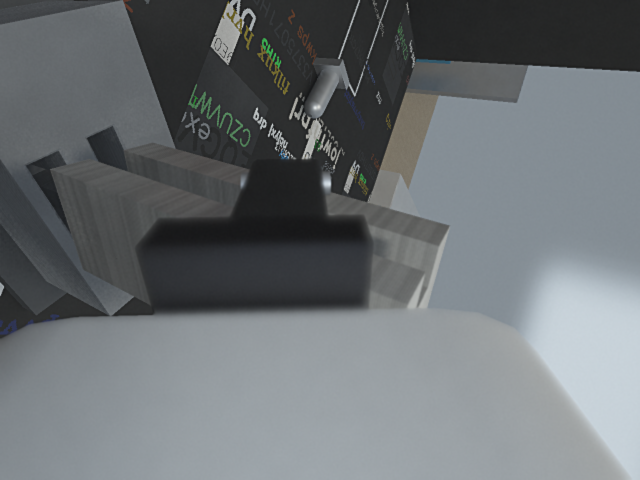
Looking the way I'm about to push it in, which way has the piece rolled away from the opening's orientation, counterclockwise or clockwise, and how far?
Clockwise, 12°.
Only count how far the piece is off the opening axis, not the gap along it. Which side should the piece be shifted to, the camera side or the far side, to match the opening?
The far side, 11.7 mm.
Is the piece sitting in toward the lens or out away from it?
in
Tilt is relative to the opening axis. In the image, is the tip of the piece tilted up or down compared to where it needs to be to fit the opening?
up
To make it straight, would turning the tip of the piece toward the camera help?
No
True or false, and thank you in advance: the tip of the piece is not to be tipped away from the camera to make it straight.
False
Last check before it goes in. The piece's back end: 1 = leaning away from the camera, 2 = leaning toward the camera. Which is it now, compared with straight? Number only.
1
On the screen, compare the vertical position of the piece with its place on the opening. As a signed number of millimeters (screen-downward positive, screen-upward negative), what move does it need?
-4.6 mm
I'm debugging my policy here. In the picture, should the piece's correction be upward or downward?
Upward
